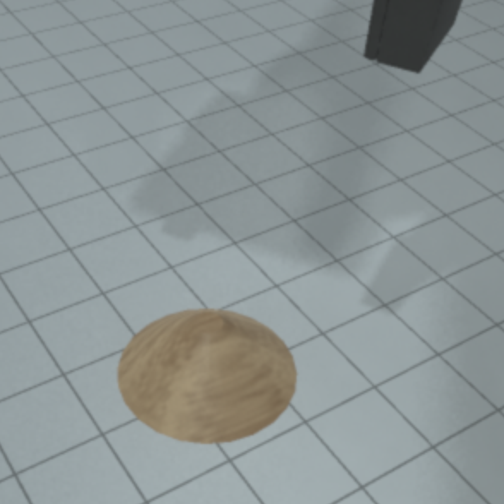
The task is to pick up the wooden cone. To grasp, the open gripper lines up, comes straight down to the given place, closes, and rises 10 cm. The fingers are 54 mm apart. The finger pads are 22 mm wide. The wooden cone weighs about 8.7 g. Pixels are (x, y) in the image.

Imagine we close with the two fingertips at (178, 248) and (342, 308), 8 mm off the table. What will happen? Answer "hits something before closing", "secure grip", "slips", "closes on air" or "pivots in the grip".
closes on air
